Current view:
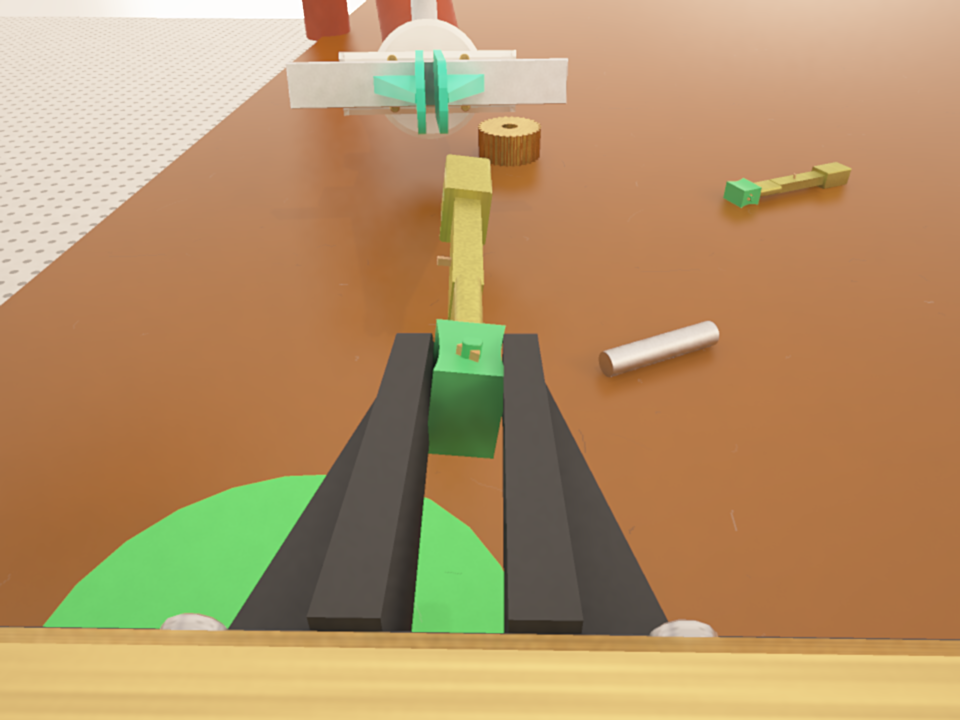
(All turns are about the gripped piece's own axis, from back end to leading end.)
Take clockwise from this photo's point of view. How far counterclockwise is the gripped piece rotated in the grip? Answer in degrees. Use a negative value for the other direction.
-8
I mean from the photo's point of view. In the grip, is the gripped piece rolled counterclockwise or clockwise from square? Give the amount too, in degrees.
Clockwise, 8°
